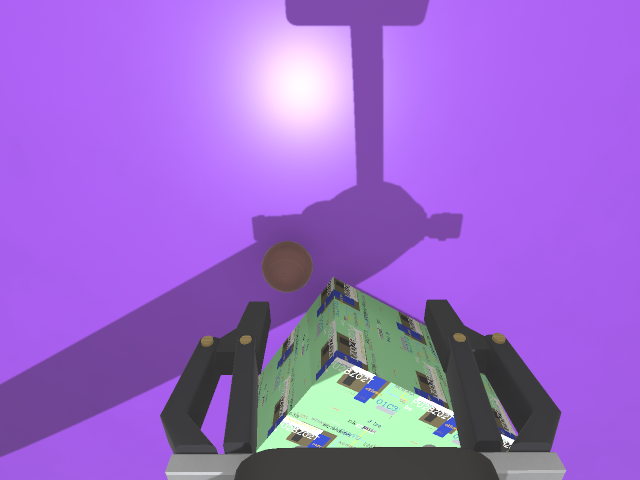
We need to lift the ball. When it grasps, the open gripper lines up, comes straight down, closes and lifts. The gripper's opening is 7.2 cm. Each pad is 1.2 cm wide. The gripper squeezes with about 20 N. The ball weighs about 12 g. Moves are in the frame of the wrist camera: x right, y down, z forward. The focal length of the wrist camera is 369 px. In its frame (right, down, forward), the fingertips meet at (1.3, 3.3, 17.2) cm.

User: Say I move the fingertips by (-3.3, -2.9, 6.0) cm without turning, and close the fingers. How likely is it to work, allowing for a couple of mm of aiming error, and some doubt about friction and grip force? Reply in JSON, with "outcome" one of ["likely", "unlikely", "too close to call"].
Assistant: {"outcome": "unlikely"}

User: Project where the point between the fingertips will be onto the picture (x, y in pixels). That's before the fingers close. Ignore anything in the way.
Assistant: (287, 246)

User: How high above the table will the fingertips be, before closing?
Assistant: 2.0 cm

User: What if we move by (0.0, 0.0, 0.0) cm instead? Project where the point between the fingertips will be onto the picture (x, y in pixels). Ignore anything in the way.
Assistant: (347, 311)

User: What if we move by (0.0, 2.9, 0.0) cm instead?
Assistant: (347, 373)

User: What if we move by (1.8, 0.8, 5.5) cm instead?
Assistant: (369, 306)

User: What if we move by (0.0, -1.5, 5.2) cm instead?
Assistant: (340, 270)
